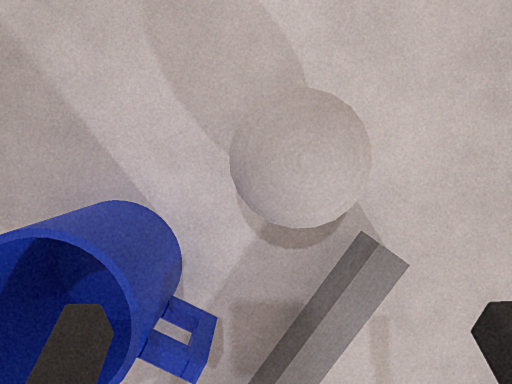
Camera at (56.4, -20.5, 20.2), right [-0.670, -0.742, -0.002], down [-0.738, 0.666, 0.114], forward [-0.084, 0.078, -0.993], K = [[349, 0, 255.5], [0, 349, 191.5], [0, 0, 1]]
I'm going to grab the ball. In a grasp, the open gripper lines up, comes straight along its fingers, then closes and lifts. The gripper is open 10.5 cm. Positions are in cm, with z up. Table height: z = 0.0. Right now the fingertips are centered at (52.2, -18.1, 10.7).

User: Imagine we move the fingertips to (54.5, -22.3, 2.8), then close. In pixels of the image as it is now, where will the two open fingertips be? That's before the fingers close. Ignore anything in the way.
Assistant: (202, 155) and (414, 154)

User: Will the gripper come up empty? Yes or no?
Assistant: No
